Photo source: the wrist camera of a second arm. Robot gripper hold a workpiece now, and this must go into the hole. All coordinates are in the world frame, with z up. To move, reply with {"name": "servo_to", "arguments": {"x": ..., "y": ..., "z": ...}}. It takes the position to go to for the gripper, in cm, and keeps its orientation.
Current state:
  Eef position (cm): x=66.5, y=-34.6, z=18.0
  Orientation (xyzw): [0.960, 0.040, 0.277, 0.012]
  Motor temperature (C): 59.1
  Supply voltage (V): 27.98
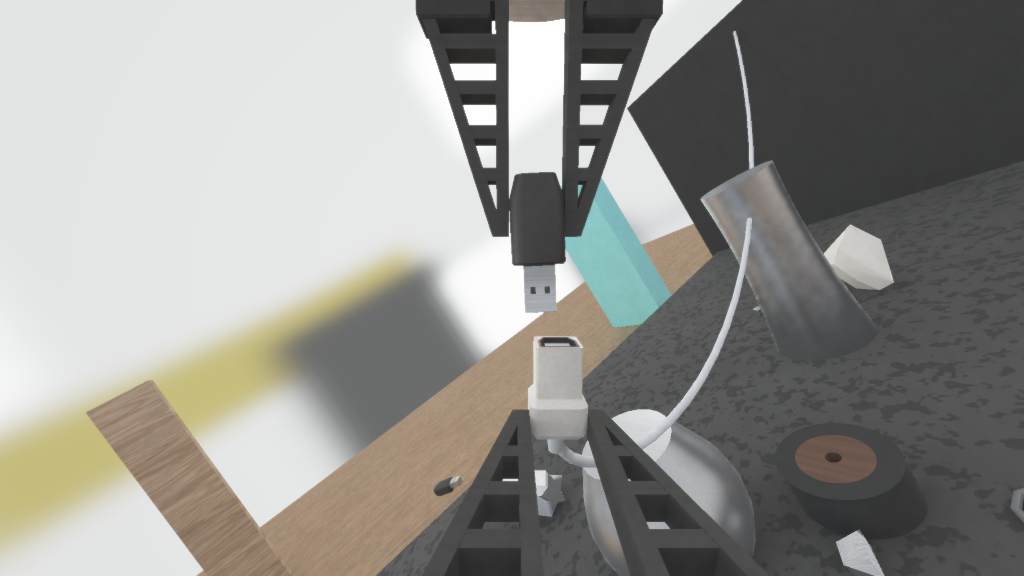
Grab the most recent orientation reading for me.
[0.960, 0.040, 0.277, 0.012]
